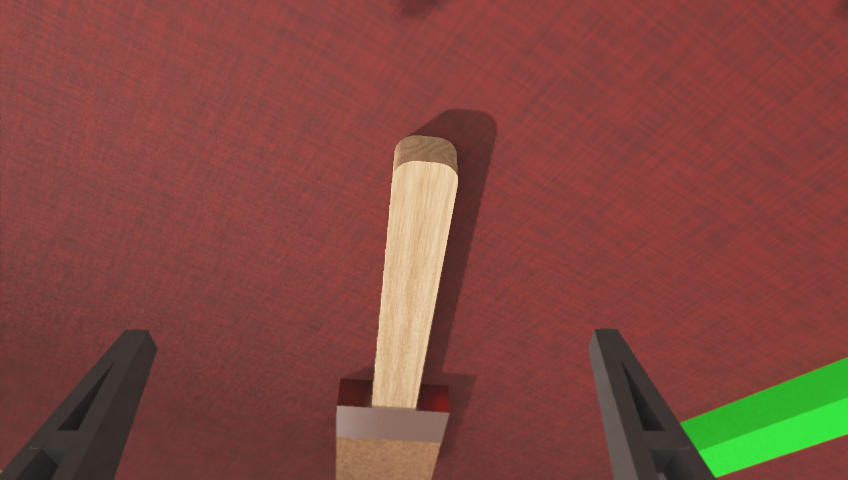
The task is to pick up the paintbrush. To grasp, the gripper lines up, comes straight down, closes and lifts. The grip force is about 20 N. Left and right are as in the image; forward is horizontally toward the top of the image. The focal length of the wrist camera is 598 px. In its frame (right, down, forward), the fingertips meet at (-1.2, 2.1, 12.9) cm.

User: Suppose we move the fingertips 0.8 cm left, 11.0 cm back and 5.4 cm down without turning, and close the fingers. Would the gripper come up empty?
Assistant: No

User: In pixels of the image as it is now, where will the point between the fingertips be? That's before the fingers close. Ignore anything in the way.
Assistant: (376, 393)
